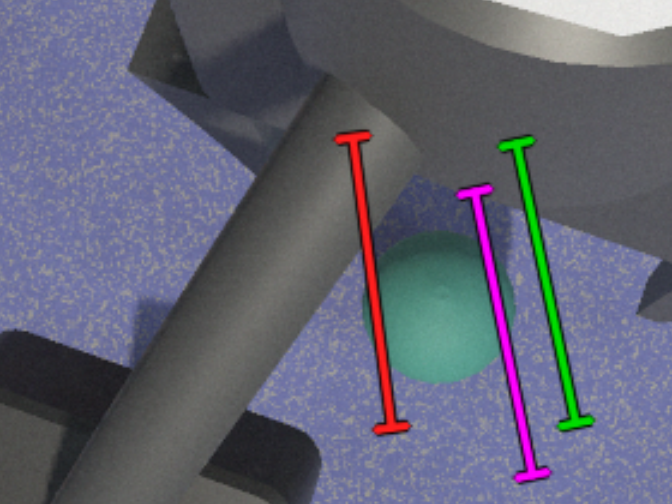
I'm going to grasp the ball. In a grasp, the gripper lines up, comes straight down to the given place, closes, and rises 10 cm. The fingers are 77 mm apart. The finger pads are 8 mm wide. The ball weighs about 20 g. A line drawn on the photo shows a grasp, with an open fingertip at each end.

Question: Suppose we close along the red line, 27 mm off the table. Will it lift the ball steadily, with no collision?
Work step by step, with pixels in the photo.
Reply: Open fingertips: [352, 137] and [391, 427]
Way in: clear.
The fingers overlap it by 9 mm from their tips.
They meet a corner or a slope.
That's too steep for friction to hold.
Answer: No
